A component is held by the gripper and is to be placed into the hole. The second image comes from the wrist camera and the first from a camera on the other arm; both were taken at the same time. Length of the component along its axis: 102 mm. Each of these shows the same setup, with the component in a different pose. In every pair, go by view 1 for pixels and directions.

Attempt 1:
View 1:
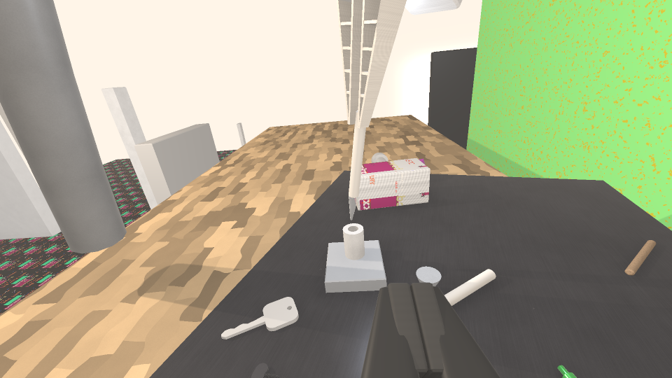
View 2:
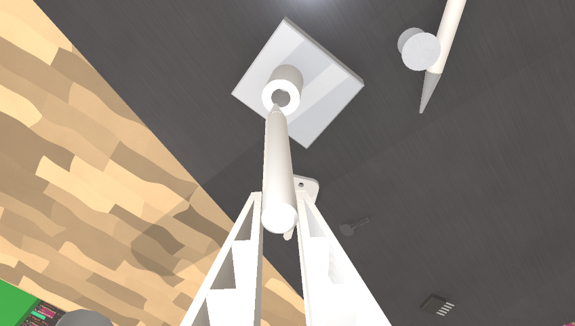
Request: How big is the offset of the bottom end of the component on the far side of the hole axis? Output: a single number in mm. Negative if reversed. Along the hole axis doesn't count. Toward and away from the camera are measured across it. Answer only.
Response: 1.1
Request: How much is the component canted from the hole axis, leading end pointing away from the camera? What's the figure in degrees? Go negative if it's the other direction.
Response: 4
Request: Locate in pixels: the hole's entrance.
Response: x=353, y=228
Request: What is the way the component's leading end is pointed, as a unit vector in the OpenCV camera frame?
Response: [-0.06, 0.89, 0.46]

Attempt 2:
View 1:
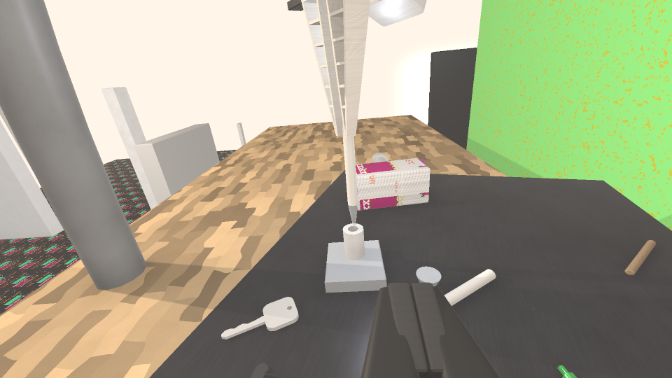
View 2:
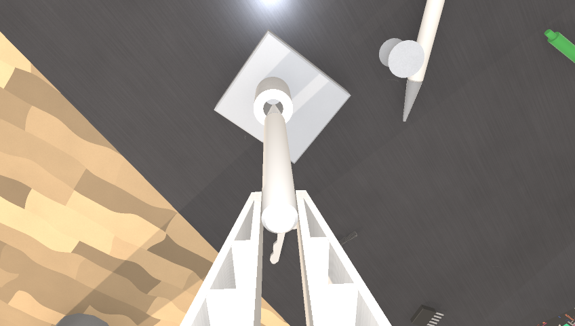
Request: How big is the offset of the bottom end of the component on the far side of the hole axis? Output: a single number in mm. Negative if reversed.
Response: 0.7
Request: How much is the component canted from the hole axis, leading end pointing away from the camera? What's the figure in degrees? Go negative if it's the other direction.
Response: 0
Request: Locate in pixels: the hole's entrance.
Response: x=353, y=228
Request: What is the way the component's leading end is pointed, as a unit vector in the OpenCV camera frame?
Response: [0.09, 0.91, 0.40]
